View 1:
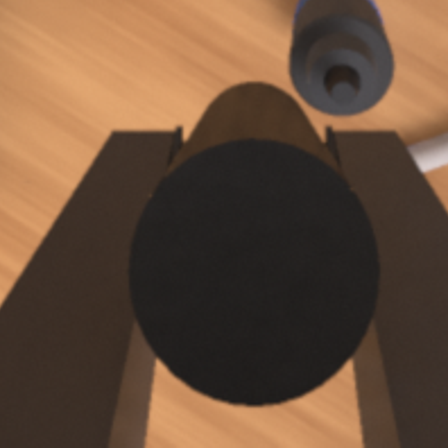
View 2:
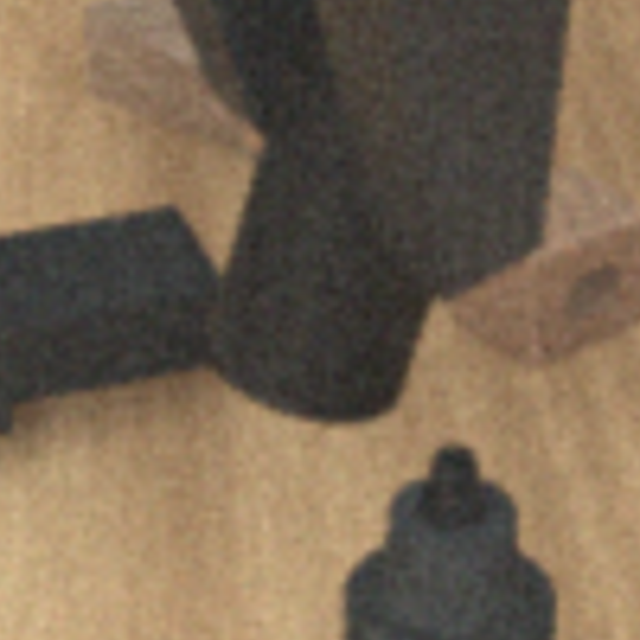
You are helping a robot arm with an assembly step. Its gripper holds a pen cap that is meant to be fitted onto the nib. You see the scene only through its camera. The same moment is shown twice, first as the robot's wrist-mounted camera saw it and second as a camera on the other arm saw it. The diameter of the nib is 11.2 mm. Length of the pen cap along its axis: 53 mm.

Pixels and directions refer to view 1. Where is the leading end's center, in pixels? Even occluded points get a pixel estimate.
(254, 140)
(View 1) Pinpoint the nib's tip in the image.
(343, 94)
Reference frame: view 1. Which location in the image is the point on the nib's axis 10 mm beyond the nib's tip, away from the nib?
(345, 121)
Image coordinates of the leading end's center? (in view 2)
(301, 369)
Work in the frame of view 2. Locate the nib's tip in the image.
(455, 456)
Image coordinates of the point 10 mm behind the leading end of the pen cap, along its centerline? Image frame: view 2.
(337, 259)
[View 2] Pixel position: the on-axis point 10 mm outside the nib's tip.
(460, 346)
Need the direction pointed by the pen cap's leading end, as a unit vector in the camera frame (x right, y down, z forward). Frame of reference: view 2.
[-0.27, 0.85, 0.45]
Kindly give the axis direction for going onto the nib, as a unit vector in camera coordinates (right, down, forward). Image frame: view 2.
[-0.01, 0.85, 0.52]
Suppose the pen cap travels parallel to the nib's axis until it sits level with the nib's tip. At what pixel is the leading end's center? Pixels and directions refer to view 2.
(301, 404)
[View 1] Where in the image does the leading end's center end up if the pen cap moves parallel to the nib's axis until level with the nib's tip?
(256, 130)
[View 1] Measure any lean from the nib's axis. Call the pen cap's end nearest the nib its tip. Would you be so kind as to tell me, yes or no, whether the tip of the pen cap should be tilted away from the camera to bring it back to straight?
No
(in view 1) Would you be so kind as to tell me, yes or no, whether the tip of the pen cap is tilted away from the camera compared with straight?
Yes
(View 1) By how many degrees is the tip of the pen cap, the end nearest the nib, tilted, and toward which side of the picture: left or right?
4° to the left
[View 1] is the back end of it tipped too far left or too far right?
right
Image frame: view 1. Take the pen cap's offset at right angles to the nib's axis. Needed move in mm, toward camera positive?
7 mm
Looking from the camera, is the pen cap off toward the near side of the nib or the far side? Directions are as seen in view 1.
Far side
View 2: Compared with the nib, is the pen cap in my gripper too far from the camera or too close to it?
It's too far from the camera.
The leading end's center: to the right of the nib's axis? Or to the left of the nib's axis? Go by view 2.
Left
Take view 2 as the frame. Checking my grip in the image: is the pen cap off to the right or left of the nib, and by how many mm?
Left, 12 mm
